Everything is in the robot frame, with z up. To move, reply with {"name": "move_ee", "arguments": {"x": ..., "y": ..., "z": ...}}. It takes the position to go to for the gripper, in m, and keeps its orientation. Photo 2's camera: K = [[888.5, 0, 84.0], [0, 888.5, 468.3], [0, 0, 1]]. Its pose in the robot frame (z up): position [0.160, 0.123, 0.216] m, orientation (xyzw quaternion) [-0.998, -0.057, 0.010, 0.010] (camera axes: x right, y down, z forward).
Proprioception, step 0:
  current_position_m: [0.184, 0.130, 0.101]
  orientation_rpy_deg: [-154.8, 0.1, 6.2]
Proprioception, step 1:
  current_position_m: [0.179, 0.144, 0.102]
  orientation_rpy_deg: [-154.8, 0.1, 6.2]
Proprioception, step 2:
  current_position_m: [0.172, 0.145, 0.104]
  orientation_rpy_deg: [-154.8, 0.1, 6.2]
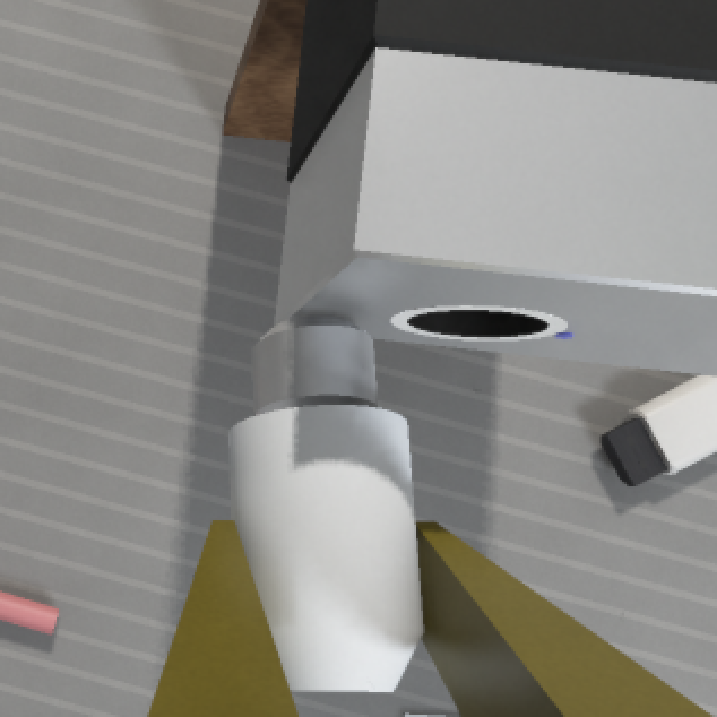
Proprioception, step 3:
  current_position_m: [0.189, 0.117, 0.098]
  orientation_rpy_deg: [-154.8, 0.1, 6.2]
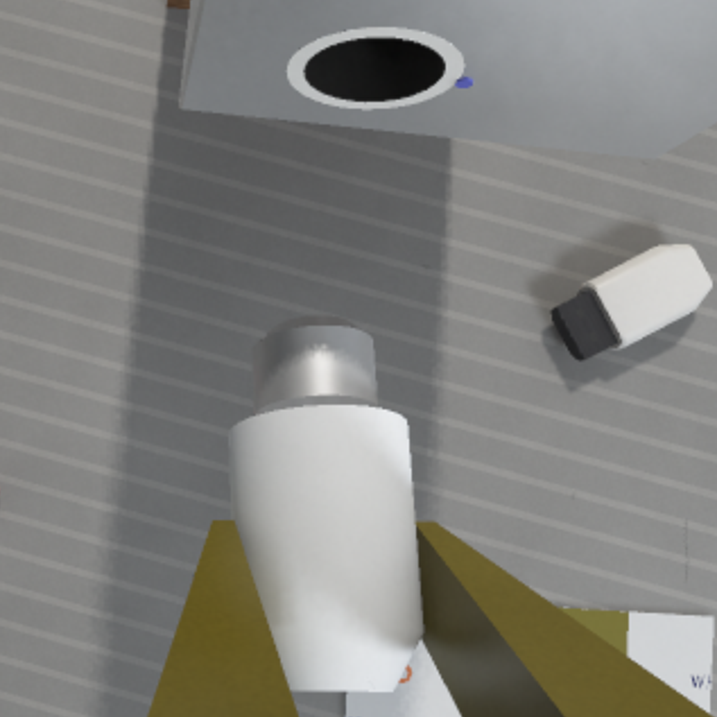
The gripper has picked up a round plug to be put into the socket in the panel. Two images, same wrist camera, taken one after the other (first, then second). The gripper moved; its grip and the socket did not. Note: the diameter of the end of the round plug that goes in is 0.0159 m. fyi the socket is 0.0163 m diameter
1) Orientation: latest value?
[-154.8, 0.1, 6.2]

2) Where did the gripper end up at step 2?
[0.172, 0.145, 0.104]

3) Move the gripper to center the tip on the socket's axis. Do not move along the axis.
{"name": "move_ee", "arguments": {"x": 0.190, "y": 0.117, "z": 0.112}}

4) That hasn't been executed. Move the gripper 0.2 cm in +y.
{"name": "move_ee", "arguments": {"x": 0.189, "y": 0.119, "z": 0.098}}
